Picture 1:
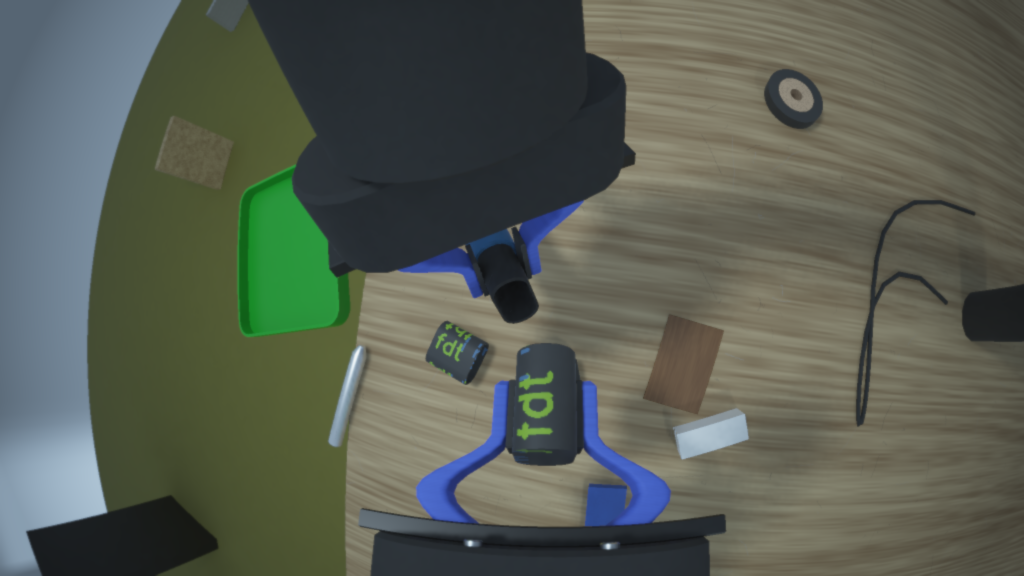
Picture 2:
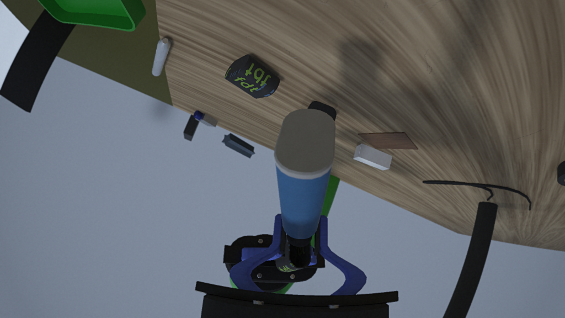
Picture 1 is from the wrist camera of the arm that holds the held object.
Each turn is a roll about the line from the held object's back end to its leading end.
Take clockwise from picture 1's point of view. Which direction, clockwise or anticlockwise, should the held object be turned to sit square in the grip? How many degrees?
0 degrees
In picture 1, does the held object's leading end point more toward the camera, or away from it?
Away
